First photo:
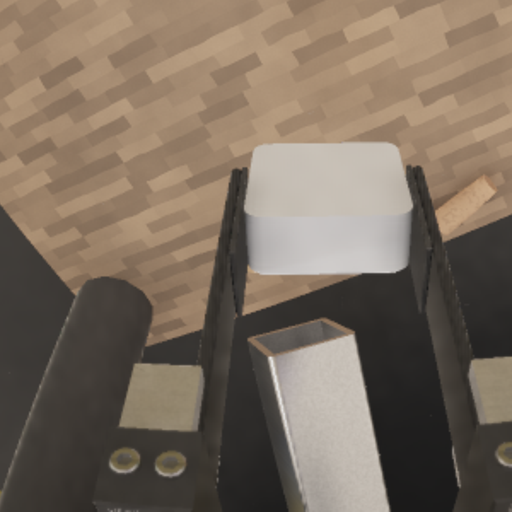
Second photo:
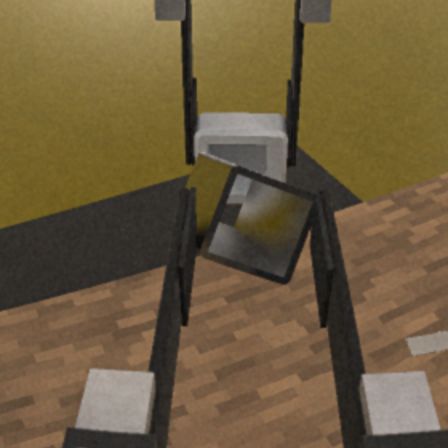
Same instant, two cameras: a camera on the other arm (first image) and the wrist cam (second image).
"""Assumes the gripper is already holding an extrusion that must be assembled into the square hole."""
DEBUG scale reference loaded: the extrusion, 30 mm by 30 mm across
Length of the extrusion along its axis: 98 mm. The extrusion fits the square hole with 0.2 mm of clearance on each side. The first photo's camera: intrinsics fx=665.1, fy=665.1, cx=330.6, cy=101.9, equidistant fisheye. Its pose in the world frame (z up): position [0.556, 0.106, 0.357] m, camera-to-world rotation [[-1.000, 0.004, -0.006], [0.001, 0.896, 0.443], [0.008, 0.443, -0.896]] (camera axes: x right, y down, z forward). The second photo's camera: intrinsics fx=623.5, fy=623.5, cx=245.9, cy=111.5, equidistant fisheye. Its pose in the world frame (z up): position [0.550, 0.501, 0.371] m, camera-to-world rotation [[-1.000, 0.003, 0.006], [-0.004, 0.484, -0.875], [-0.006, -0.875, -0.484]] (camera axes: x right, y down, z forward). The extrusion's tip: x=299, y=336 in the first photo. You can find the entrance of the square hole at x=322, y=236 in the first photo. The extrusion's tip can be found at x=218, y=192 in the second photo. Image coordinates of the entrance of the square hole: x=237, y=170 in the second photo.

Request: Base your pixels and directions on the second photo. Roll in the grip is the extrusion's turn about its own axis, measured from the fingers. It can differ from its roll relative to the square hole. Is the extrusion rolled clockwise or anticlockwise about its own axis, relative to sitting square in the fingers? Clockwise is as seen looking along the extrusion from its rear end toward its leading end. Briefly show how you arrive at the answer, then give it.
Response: Across its leading end, its midline runs from x=206, y=223 to x=229, y=162
Square in the fingers, that would run from x=217, y=225 to x=218, y=160
So it's rolled about 20° clockwise
Answer: clockwise

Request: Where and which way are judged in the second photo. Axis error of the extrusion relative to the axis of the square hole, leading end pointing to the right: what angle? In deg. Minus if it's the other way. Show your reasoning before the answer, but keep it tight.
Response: Leading end at x=218, y=192
50 mm back along its center line: x=235, y=206
If it were straight, that would be at x=212, y=261
The difference has a component of 19.9 px to the right
At about 2.6 px/mm, that's 19.9 / 2.6 = 7.7 mm
Its rear end leans asin(7.7 / 50) = 9° that way, so its leading end points to the left
Answer: -9

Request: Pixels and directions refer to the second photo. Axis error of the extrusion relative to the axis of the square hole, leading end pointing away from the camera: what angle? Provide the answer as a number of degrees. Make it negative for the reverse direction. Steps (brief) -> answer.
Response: Leading end at x=218, y=192
50 mm back along its center line: x=235, y=206
If it were straight, that would be at x=212, y=261
The difference has a component of 46.9 px nearer to the camera
At about 2.07 px/mm, that's 46.9 / 2.07 = 22.7 mm
Its rear end leans asin(22.7 / 50) = 27° that way, so its leading end points further from the camera
Answer: +27

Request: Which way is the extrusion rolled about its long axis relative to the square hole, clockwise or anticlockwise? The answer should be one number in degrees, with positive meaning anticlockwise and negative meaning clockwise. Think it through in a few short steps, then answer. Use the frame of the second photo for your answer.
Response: Across its leading end, its midline runs from x=206, y=223 to x=229, y=162
Matched to the square hole, that would run from x=219, y=225 to x=217, y=160
So it's rolled about 22° clockwise
Answer: -22

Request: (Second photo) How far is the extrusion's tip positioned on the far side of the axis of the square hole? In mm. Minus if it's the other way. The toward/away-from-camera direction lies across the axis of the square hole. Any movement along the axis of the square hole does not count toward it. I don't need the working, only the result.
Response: -8.3
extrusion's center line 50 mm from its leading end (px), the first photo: x=327, y=465
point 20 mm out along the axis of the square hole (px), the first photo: x=322, y=285
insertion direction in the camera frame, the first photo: [0.00, -0.92, -0.39]
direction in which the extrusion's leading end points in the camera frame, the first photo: [-0.19, -0.98, 0.07]
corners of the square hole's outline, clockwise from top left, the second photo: x=207, y=143, x=267, y=144, x=265, y=195, x=208, y=194
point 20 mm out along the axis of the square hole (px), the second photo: x=236, y=191
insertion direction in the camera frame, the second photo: [0.00, -0.43, 0.90]
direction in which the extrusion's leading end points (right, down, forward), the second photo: [-0.18, 0.02, 0.98]
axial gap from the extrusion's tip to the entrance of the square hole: 35.2 mm
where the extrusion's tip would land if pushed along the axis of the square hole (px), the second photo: x=221, y=155
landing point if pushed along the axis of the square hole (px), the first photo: x=295, y=252

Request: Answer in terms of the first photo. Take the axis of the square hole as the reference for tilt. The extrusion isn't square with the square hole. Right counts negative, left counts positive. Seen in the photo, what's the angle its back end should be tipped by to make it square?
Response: 10°

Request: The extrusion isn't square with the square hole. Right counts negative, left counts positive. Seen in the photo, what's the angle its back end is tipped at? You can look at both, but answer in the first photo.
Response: -10°
